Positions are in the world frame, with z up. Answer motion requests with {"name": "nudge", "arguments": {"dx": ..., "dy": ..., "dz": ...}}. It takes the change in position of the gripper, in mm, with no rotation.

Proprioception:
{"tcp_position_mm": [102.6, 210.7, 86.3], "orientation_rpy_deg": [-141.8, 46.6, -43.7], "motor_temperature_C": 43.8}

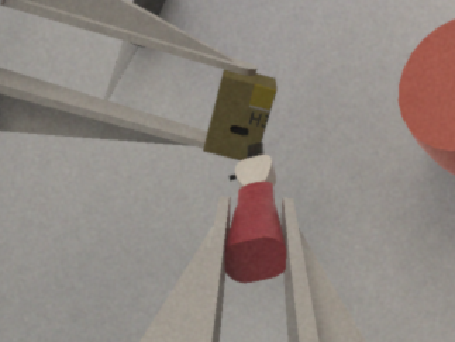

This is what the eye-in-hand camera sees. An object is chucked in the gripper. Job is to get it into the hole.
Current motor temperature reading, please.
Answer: 43.8 C
